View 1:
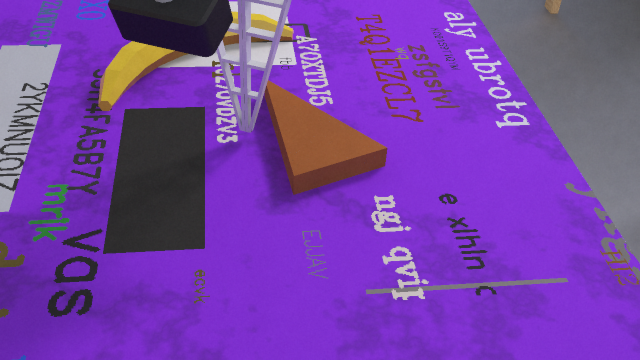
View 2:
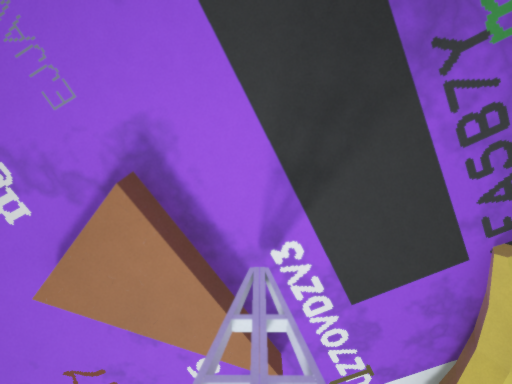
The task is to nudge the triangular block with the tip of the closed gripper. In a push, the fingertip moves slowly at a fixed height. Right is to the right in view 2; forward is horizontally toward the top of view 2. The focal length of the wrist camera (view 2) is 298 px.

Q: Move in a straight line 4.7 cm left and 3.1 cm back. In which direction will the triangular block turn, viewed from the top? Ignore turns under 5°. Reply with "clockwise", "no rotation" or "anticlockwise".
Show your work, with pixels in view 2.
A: The push goes from (259, 271) to (153, 329).
In view 2, it goes mostly left.
The center of mass is at (156, 285).
The push's line passes below the center of mass.
Pushing left, below the center of mass, turns it clockwise.
Answer: clockwise

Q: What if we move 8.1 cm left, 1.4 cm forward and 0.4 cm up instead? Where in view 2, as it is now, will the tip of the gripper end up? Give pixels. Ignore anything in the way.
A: (48, 245)

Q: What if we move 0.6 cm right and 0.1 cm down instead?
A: (273, 270)
